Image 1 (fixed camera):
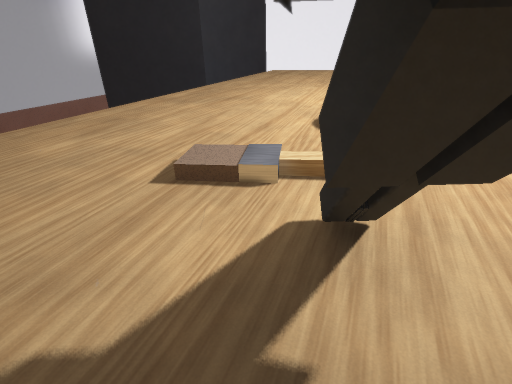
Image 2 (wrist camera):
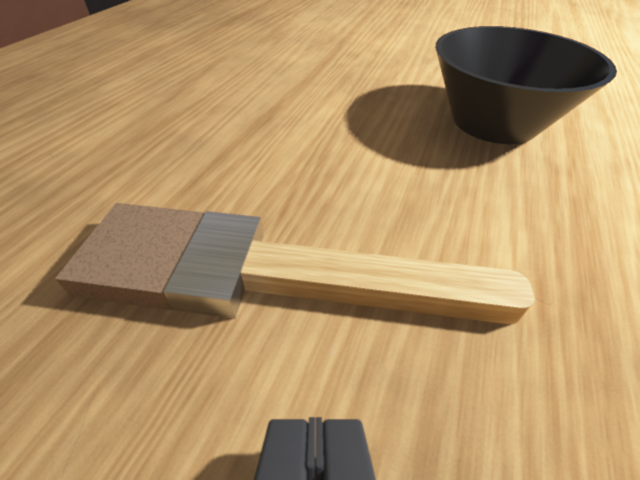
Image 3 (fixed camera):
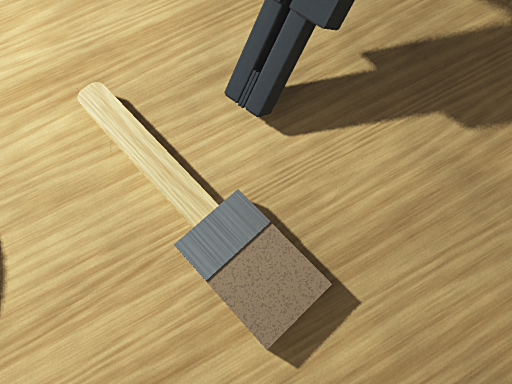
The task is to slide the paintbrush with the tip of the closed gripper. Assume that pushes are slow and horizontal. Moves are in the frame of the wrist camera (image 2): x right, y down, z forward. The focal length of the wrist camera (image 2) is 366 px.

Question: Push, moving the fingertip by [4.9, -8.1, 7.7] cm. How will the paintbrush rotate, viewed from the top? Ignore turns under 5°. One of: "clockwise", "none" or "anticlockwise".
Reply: anticlockwise

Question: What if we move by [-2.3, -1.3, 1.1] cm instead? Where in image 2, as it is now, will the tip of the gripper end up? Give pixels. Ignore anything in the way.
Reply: [244, 385]

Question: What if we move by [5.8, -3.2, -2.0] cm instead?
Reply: [551, 359]
